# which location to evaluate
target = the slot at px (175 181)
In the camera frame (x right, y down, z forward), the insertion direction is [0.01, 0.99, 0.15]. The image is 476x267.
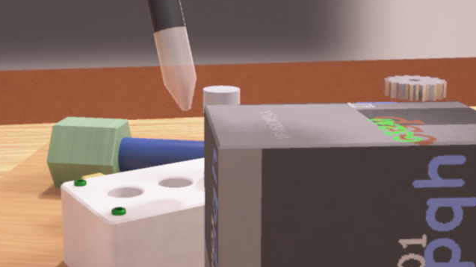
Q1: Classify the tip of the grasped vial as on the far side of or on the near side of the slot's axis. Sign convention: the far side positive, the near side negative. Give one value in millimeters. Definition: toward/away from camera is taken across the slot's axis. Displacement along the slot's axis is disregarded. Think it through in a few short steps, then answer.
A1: Tip at [186, 110], slot at [175, 181]
Gap along the axis ≈ 25.7 mm
Pushed straight in, it lands at [187, 188]
Its miss has a component of 6.8 px to the near side
Scale that way ≈ 0.99 px/mm
Offset = 6.8 / 0.99 = 6.9 mm
Answer: -6.9
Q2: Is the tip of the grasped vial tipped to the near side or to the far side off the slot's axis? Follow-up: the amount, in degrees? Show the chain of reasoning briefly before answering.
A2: If it were straight, the grasped vial would be seen about 78° from end-on
It's seen about 91° from end-on
Its upper end leans 91 - 78 = 13° to the far side, so its tip points to the near side
Answer: 13 deg to the near side
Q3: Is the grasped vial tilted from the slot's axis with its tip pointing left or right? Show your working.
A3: Tip at [186, 110]
30 mm back along its center line: [166, 17]
If it were straight, that would be at [185, 14]
The difference has a component of 19.0 px left
At about 3.2 px/mm, that's 19.0 / 3.2 = 5.9 mm
Its upper end leans asin(5.9 / 30) = 11° that way, so its tip points right
Answer: Right
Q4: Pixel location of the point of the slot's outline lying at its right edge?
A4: [192, 181]
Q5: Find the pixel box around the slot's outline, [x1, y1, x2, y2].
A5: [157, 176, 192, 187]
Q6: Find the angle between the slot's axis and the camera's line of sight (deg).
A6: 72
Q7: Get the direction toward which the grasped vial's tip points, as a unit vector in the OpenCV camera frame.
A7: [0.21, 0.98, -0.08]
